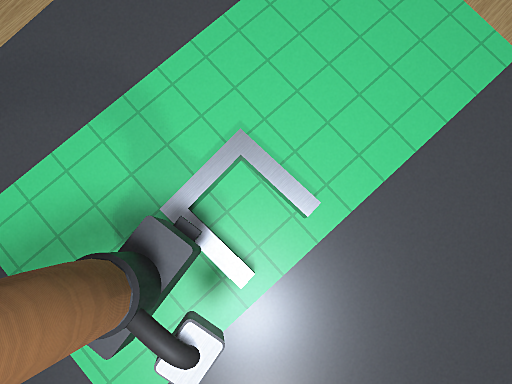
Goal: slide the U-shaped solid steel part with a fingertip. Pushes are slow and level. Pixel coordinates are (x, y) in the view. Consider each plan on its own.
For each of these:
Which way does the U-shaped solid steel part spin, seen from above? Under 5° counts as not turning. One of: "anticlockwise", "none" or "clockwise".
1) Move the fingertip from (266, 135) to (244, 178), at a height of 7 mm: none
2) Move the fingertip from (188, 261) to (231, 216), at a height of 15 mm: anticlockwise
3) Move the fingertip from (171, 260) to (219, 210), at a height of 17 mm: none
